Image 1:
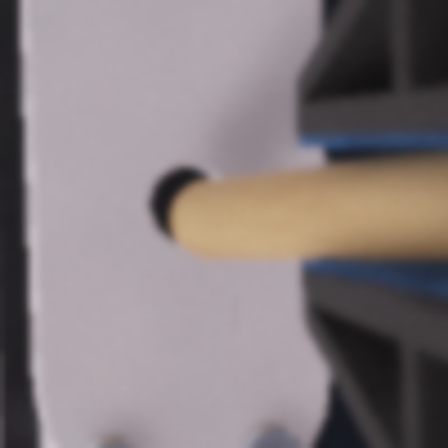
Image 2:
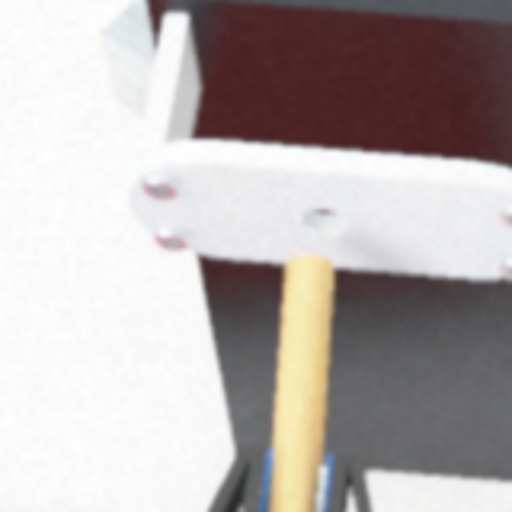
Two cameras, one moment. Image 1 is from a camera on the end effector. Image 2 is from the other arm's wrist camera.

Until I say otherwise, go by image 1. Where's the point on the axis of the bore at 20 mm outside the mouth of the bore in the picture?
(250, 215)
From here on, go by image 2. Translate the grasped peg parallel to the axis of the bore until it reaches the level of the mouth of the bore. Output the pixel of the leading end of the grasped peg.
(316, 222)
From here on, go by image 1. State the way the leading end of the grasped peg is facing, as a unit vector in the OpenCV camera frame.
[-0.35, 0.04, 0.94]
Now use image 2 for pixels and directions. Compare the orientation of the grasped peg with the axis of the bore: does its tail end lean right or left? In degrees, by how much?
right, 4.3 deg
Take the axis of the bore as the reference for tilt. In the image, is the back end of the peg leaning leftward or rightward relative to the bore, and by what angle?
Rightward, 4.3°
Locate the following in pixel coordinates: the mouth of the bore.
(323, 222)
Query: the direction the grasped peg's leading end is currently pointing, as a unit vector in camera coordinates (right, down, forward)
[0.02, -0.89, 0.45]
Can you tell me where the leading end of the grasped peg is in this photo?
(310, 263)
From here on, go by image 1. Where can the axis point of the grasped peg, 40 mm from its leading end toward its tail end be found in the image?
(431, 206)
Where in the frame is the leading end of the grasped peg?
(209, 219)
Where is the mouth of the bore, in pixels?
(189, 204)
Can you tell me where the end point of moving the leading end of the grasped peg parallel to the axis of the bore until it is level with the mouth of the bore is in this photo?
(191, 215)
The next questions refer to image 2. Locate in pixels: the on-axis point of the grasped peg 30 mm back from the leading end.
(295, 477)
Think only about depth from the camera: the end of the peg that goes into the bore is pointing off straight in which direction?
Toward the camera
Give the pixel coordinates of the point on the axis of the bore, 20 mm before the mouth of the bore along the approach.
(304, 353)
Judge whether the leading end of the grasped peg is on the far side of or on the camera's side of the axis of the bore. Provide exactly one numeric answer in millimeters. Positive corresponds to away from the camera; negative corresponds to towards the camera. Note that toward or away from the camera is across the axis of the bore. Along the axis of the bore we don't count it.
0
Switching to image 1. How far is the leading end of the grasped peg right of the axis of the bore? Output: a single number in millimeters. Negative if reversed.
0
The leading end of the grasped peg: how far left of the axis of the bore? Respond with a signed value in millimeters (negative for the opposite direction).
0
